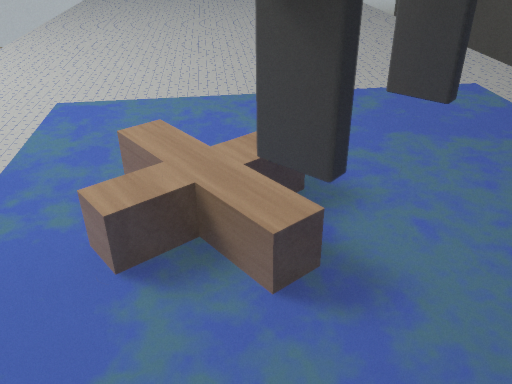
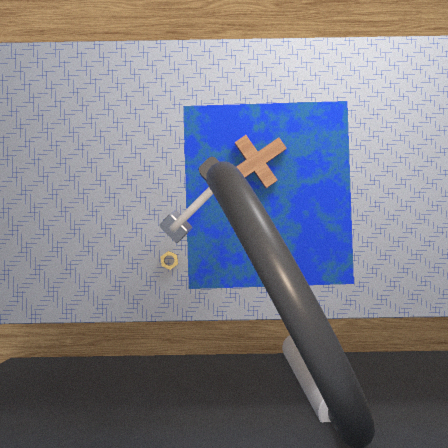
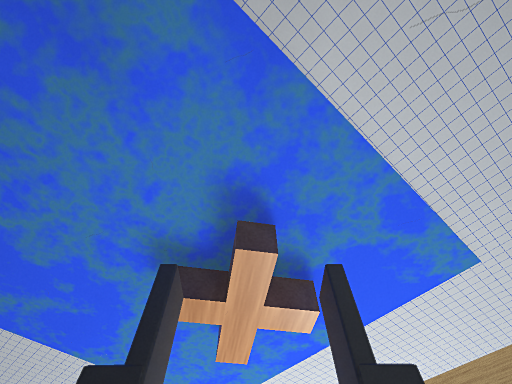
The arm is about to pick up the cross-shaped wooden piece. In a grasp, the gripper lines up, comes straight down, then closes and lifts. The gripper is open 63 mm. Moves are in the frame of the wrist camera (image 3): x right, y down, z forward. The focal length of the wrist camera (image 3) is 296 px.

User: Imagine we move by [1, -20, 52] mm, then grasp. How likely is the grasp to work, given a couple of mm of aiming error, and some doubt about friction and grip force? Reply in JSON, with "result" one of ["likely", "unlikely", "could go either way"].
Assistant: {"result": "unlikely"}
